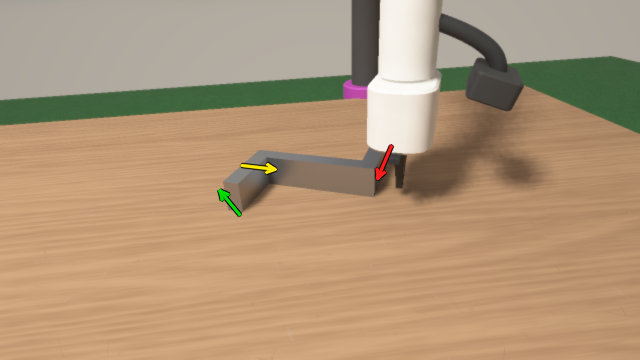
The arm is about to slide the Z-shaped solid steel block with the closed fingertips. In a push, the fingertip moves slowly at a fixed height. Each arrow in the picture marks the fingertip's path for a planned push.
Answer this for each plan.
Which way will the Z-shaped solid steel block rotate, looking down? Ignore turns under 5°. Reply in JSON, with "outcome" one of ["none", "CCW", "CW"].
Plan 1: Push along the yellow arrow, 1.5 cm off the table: {"outcome": "none"}
